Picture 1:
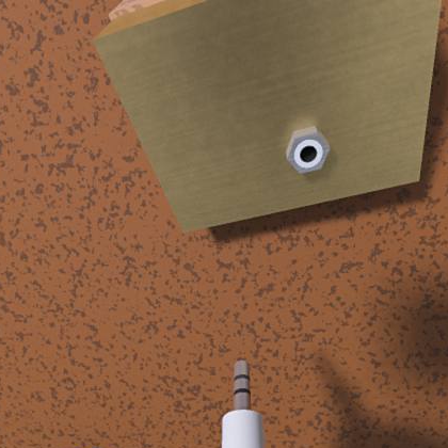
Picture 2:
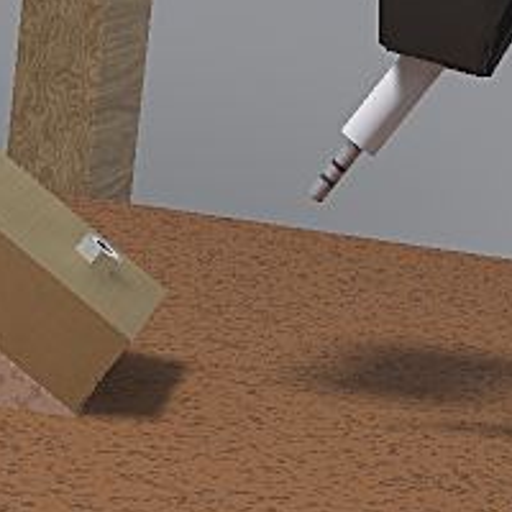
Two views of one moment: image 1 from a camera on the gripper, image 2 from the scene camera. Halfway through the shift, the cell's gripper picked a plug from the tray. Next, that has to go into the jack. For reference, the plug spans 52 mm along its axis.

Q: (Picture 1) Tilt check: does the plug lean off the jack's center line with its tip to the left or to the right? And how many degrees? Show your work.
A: Tip at (241, 363)
10 mm back along its center line: (242, 401)
If it were straight, that would be at (241, 402)
The difference has a component of 1.1 px to the right
At about 4.65 px/mm, that's 1.1 / 4.65 = 0.2 mm
Its rear end leans asin(0.2 / 10) = 1° that way, so its tip points to the left
Answer: 1° left

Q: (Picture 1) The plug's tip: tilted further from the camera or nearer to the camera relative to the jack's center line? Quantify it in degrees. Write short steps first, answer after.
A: If it were straight, the plug would be seen about 57° from end-on
It's seen about 55° from end-on
Its rear end leans 57 - 55 = 2° nearer to the camera, so its tip points further from the camera
Answer: 2° further

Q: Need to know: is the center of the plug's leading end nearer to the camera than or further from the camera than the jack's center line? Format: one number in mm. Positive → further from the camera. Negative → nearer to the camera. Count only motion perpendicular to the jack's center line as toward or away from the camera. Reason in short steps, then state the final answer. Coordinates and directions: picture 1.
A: Picture 1: tip at (241, 363), jack at (308, 154)
Picture 2: tip at (313, 198), jack at (104, 247)
Let g be the gap along the axis, d the offset away from picture 1's camera, and s the offset to the right in picture 1
s ≈ -19.4 mm
In picture 1 it looks 38.0 mm out along the axis: 0.45 g + 0.87 d + 0.2 s = 38.0
In picture 2 it looks 34.0 mm out along the axis: 0.98 g - 0.02 d + 0.18 s = 34.0
Solving: g = 38.8 mm, d = 28.1 mm
Answer: 28.1
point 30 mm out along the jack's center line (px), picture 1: (326, 232)
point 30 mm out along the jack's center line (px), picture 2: (197, 137)
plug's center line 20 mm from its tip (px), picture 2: (376, 119)
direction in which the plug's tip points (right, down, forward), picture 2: [-0.63, 0.77, 0.11]
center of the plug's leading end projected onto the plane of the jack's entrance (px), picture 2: (188, 344)
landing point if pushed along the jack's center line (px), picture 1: (242, 253)

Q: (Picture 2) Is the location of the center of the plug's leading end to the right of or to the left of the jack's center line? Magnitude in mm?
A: 25.6 mm right

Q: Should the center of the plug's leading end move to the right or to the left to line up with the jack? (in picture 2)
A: left
